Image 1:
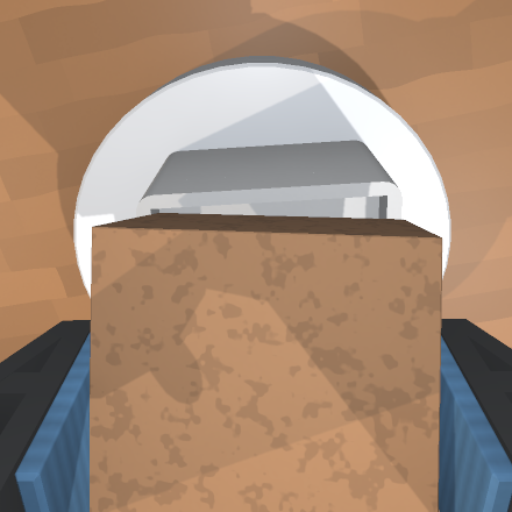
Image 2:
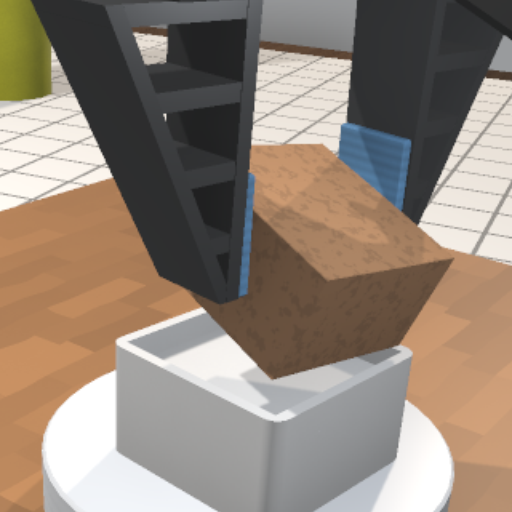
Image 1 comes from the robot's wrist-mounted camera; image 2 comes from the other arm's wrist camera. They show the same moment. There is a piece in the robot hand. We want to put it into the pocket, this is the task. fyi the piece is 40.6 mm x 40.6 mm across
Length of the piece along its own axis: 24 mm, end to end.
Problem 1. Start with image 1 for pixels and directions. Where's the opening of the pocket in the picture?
(274, 302)
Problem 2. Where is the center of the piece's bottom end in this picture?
(275, 338)
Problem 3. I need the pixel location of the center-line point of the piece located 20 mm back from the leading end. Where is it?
(259, 394)
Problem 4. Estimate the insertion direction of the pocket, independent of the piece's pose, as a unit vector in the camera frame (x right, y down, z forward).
[0.01, -0.35, 0.94]
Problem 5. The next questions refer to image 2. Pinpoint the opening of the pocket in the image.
(265, 346)
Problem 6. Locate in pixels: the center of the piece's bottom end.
(274, 297)
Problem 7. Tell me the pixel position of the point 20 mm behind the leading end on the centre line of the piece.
(316, 218)
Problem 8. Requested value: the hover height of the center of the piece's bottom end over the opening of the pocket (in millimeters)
11.6 mm
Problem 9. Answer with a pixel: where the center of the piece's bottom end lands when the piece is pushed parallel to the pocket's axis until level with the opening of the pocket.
(270, 348)
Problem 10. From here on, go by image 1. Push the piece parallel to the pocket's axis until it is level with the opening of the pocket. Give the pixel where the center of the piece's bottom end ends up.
(273, 296)
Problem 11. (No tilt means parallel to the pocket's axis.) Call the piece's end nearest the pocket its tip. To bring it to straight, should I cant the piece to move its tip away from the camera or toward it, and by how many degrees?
Tip toward the camera, 21°
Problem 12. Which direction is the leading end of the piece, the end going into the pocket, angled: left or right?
right
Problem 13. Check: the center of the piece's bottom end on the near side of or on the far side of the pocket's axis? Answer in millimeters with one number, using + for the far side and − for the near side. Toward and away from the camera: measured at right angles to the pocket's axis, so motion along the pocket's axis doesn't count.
-1.3
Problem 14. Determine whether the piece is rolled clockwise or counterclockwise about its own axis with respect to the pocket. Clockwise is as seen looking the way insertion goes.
Clockwise
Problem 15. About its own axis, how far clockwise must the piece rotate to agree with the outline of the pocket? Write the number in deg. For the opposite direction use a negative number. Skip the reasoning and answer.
-3
